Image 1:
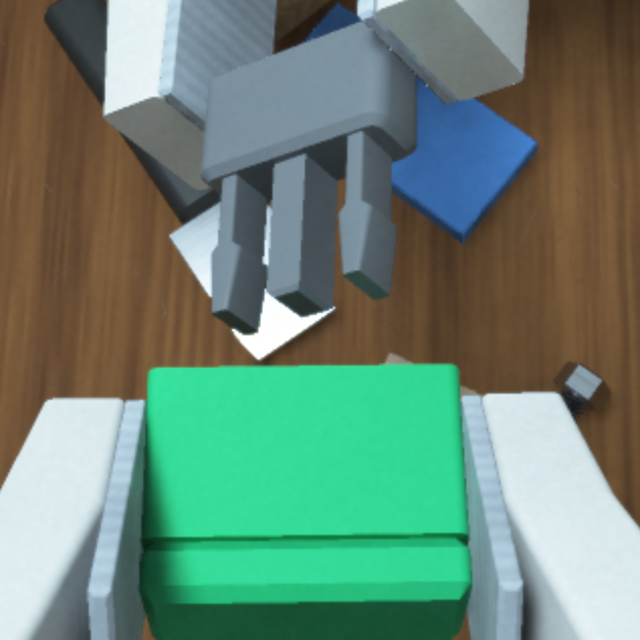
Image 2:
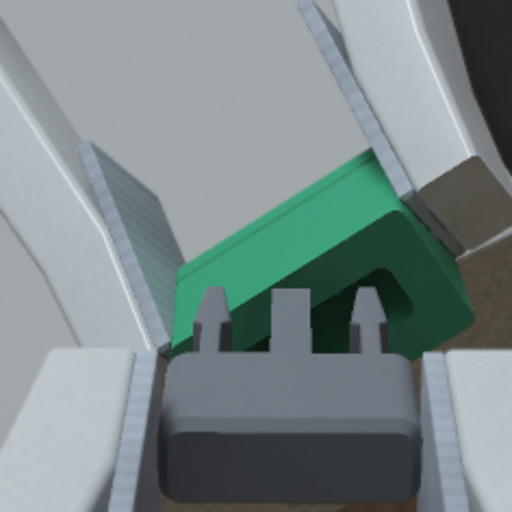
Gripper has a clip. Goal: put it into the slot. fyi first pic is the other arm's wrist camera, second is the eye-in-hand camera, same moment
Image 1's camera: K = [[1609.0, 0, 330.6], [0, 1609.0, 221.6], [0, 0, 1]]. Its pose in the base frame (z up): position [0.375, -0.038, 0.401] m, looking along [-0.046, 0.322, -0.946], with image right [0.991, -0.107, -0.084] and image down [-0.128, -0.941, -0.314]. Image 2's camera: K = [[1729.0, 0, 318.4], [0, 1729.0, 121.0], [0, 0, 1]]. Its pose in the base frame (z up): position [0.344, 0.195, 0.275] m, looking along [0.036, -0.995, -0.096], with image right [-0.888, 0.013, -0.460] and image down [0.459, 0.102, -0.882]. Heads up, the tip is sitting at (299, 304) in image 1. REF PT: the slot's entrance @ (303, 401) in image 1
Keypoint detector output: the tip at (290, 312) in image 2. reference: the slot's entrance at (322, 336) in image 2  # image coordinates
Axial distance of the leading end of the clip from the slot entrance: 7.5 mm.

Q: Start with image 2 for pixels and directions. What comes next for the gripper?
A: Tilt the clip's rear end 2 degrees to the right, pivoting on its tip. Turn it 34 degrees anticlockwise, as seen from its rear end. Move the clip 3 mm to the right and 7 mm further from the camera. Then guide it straight in.
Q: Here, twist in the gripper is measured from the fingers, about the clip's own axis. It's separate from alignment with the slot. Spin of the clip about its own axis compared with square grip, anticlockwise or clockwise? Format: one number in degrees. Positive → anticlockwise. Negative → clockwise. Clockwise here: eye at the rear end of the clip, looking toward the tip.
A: 0
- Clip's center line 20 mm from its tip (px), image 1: (307, 145)
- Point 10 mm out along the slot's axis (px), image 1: (303, 317)
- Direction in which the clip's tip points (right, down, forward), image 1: [-0.03, 0.85, -0.52]
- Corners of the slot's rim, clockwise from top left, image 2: (227, 361), (384, 263), (419, 311), (262, 407)
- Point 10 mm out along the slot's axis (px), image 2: (327, 376)
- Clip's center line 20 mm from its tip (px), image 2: (290, 404)
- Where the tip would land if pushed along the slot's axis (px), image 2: (288, 284)
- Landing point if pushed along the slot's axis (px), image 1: (300, 370)
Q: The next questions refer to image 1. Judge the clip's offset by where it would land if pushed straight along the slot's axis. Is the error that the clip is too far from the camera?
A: No
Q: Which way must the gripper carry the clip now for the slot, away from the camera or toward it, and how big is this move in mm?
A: Away from the camera, 8 mm.
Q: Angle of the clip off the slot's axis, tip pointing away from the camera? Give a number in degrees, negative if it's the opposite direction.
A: -1
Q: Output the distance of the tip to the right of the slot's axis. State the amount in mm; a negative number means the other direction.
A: 0
